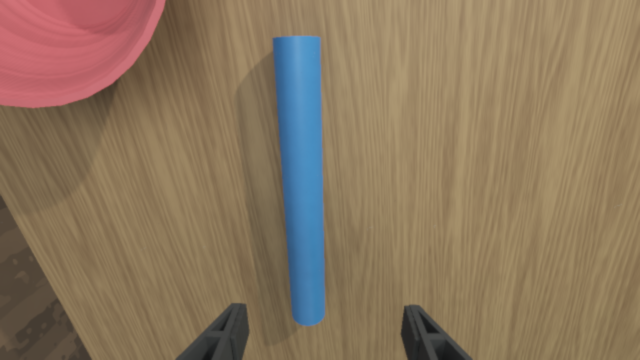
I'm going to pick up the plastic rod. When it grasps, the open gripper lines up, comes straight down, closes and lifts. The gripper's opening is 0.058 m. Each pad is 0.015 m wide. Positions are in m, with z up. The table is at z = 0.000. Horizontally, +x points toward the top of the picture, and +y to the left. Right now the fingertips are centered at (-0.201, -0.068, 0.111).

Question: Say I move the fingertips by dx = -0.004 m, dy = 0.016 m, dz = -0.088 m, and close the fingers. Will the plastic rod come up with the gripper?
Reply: No.

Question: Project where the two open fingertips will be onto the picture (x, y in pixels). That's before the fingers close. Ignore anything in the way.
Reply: (256, 215) and (344, 215)

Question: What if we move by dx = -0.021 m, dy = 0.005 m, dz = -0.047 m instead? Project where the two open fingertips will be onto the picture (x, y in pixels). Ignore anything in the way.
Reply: (263, 278) and (368, 278)

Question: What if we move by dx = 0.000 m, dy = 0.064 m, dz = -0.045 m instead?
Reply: (147, 247) and (257, 248)

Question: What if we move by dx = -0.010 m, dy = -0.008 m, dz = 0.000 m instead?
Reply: (270, 338) and (419, 340)
